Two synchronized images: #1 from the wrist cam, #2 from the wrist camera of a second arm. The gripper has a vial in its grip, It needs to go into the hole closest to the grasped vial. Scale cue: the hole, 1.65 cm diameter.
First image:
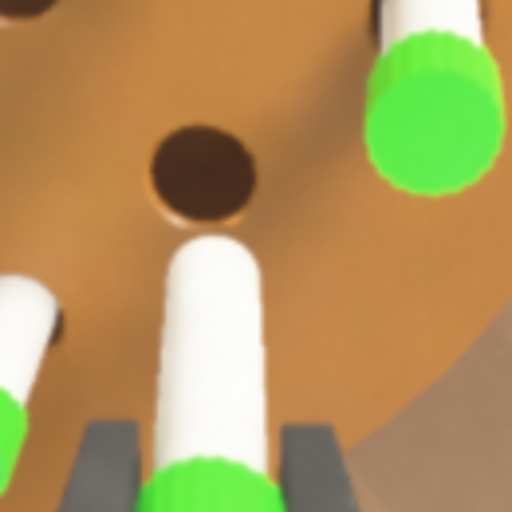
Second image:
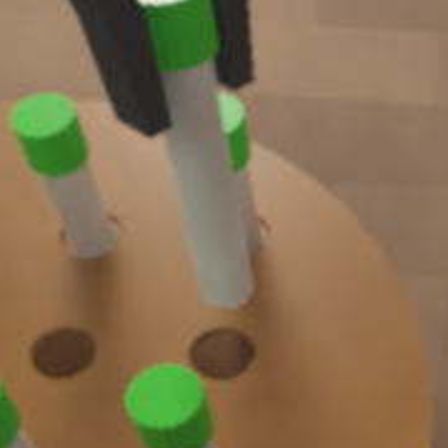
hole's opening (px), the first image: [201, 179]
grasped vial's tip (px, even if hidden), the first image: [212, 275]
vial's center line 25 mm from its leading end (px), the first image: [211, 360]
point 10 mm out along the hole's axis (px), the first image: [194, 210]
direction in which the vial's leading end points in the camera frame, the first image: [0.04, -0.54, 0.84]
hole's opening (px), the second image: [222, 353]
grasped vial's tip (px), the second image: [227, 291]
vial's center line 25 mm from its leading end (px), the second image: [209, 203]
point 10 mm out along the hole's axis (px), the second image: [215, 328]
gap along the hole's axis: 22.7 mm
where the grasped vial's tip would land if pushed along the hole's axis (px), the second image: [242, 350]
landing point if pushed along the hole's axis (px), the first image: [228, 201]

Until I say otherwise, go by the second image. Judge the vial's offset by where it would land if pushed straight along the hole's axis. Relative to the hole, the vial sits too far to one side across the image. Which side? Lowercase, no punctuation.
right

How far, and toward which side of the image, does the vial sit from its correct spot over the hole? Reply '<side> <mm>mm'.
right 5.3mm

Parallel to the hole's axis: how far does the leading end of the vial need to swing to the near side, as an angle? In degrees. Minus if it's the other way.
-7

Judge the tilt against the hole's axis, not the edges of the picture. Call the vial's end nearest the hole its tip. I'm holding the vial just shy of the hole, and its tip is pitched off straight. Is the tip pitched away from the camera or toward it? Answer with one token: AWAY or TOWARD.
TOWARD

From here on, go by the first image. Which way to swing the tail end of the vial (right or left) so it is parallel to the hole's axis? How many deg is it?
4° left

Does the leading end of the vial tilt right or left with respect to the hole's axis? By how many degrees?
4° left
